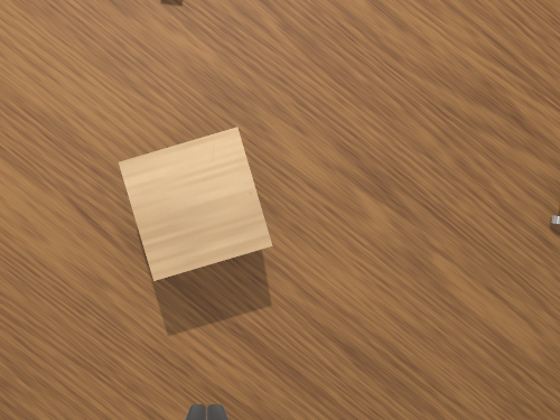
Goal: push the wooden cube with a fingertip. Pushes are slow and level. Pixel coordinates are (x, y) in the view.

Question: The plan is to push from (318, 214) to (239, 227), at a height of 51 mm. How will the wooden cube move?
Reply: It slides, and turns clockwise by about 15° (seen from above).
